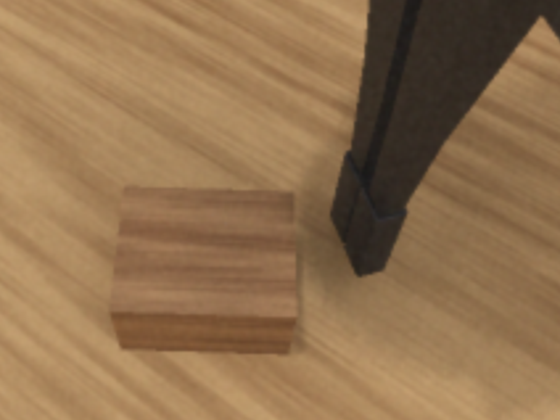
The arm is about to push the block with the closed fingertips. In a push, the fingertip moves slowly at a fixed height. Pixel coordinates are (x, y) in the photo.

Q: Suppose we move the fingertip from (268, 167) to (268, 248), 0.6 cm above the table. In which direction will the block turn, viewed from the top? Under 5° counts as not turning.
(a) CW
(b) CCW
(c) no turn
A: a
